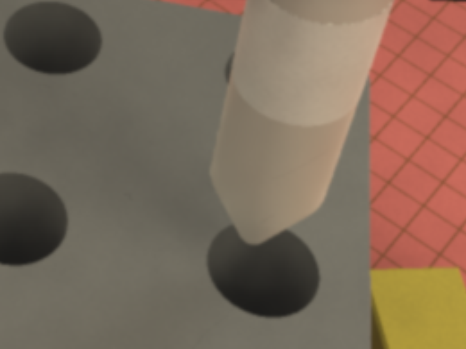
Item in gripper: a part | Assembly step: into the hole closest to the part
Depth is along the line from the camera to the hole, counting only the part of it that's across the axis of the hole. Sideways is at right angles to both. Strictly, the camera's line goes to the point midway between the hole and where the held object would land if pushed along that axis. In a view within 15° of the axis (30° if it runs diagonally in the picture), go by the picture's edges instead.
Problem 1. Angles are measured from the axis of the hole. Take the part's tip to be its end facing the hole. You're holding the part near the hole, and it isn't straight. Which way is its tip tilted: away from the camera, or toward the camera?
away

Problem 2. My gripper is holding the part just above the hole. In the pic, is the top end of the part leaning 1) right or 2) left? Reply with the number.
2

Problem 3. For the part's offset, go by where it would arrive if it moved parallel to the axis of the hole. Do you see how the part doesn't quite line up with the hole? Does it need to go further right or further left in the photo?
It needs to go further right.

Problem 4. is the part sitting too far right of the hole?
no

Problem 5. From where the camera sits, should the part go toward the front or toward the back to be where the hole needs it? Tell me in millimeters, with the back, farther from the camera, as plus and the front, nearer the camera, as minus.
-1.1 mm

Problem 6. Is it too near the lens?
No
